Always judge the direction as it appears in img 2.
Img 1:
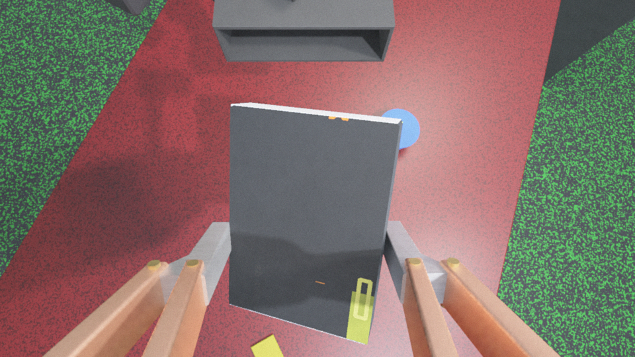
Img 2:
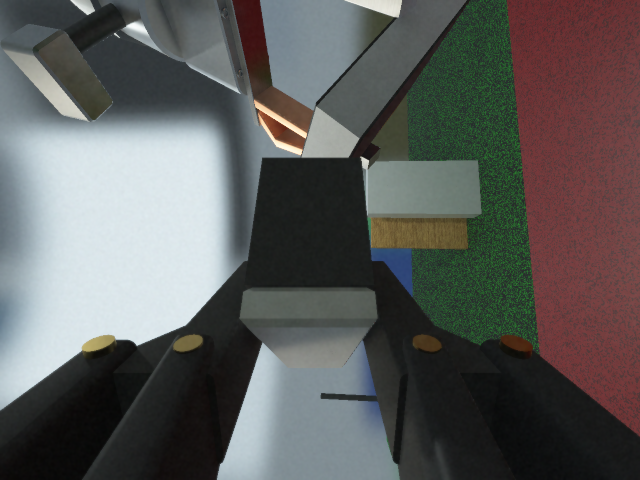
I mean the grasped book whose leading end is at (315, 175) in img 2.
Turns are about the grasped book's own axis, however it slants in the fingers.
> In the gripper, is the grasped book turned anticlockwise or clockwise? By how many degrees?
18.3 degrees clockwise
